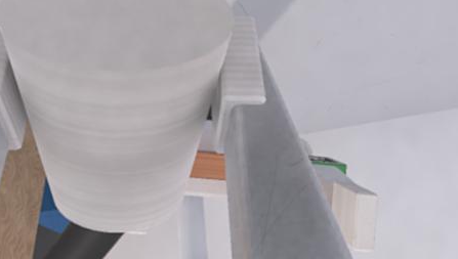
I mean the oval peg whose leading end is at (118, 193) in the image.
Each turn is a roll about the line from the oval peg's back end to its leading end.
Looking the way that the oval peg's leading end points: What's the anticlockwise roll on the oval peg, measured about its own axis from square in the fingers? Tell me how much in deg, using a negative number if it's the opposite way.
+2
